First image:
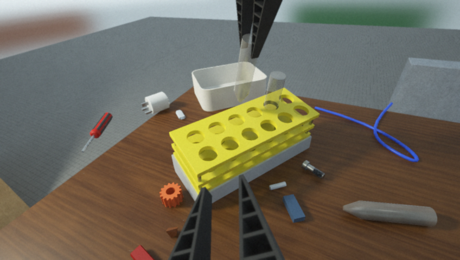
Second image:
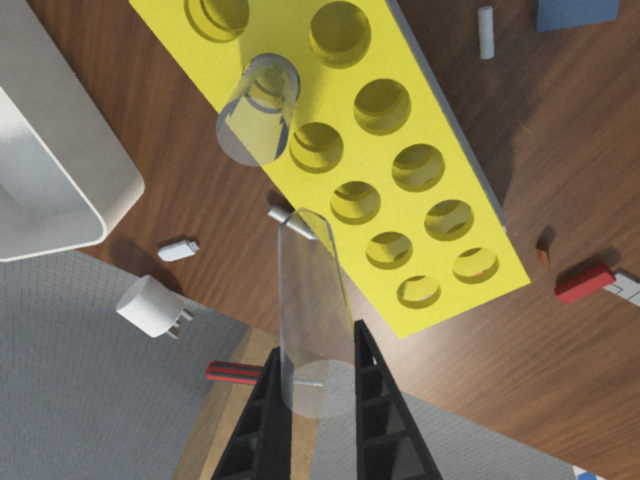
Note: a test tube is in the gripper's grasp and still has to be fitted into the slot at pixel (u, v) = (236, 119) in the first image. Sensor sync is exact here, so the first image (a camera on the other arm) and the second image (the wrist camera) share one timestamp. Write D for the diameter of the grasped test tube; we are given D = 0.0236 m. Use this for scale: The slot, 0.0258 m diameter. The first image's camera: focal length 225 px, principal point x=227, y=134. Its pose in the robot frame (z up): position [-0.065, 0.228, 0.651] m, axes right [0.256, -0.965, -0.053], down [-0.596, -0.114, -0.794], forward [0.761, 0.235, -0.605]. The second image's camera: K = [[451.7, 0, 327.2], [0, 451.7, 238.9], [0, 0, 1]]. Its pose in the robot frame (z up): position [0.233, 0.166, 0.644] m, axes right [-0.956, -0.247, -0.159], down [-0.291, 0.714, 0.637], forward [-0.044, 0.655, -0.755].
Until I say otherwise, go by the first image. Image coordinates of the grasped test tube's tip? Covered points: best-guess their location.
x=239, y=100

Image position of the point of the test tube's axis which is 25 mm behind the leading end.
x=242, y=88

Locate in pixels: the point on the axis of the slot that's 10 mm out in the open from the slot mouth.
x=237, y=114

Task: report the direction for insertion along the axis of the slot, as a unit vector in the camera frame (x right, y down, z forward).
[-0.05, 0.69, 0.72]

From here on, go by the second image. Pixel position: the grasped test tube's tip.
x=302, y=212

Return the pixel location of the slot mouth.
x=355, y=203

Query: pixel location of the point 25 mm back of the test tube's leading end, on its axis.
x=305, y=240

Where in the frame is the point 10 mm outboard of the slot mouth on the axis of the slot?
x=356, y=214

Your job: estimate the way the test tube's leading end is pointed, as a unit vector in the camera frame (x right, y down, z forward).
[-0.11, -0.52, 0.85]

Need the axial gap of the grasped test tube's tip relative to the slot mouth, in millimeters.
16.5

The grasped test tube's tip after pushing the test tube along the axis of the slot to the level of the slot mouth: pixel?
x=304, y=195

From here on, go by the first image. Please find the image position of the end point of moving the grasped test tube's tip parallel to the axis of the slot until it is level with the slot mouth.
x=238, y=109

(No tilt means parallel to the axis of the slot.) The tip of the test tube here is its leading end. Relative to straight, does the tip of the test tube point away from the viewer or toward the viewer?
away

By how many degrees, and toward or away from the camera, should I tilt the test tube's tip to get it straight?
6 degrees, toward the camera.

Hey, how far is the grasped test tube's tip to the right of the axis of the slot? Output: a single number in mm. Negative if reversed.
2.0

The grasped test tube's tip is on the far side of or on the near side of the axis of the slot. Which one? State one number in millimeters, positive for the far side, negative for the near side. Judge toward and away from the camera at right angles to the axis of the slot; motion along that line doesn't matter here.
26.2

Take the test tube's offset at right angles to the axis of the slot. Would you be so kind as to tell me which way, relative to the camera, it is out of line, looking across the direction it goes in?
Away from the camera

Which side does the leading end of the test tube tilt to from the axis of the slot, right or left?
Left

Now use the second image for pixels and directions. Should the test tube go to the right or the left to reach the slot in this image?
The right
